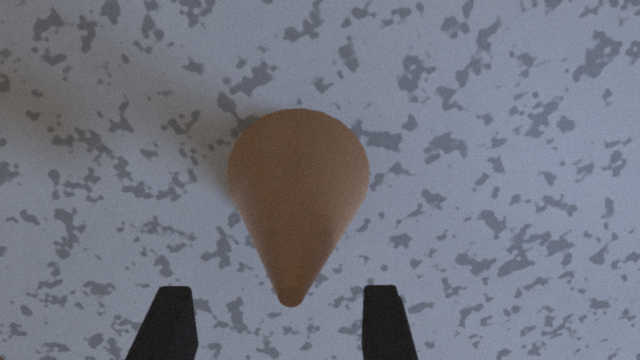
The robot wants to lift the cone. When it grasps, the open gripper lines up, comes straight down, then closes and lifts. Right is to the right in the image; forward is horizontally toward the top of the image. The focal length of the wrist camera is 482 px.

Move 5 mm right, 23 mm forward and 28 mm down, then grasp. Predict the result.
It slips out as the fingers close.

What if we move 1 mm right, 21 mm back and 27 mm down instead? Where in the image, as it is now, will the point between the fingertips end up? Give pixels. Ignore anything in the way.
[290, 313]

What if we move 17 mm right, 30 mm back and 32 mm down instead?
[339, 323]

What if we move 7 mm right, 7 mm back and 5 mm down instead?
[306, 323]

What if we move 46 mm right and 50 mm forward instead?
[494, 120]

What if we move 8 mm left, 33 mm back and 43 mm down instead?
[267, 311]

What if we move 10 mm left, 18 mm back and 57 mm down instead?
[264, 254]
